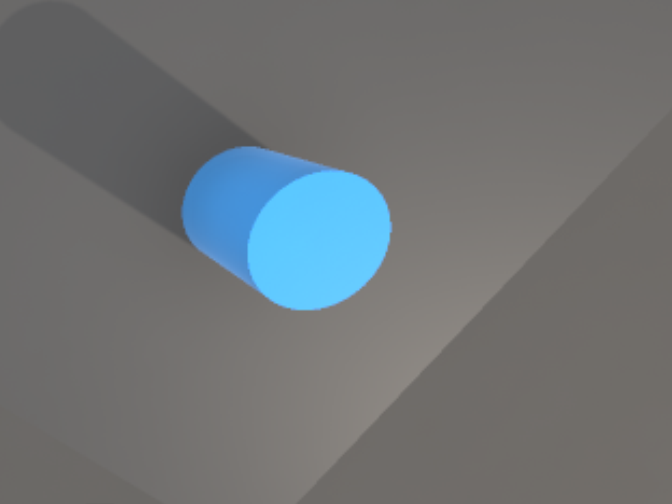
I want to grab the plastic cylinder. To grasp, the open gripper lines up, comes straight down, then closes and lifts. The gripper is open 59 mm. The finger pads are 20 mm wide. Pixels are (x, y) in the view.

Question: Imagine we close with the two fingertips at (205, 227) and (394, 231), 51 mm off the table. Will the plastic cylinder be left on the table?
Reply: No.
